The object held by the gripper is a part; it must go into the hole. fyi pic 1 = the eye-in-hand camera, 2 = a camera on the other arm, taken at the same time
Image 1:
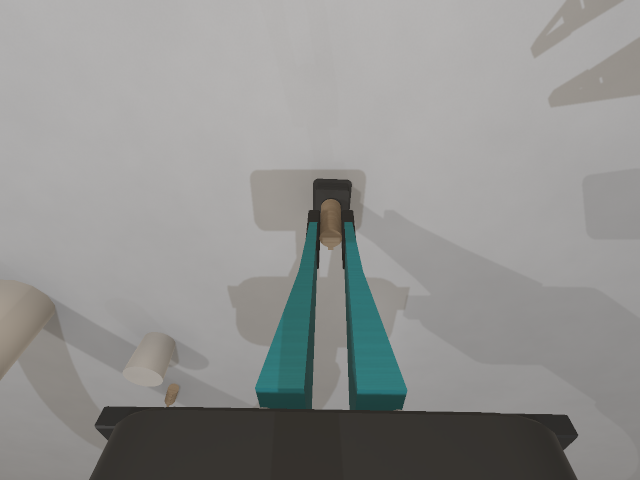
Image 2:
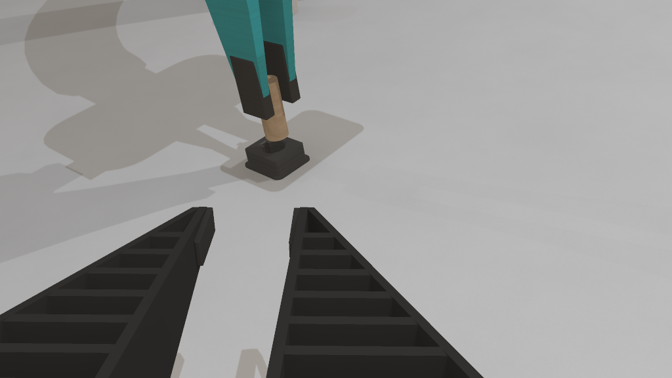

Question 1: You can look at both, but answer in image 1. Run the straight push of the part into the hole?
No. Turn the part 2° clockwise, as seen from its rear end. Move the part 4.3 mm away from the viewer. Then push it straight in.
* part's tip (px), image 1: (330, 207)
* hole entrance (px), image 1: (331, 206)
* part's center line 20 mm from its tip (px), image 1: (330, 226)
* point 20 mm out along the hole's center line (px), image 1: (331, 225)
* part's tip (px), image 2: (277, 135)
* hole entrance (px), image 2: (273, 146)
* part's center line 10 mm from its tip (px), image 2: (273, 117)
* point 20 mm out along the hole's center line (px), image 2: (265, 111)
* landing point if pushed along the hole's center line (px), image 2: (280, 147)
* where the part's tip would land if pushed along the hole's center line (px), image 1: (330, 200)
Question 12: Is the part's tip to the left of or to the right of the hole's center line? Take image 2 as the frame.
right
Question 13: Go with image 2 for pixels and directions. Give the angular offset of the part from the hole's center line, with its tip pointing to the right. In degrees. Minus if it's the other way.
0
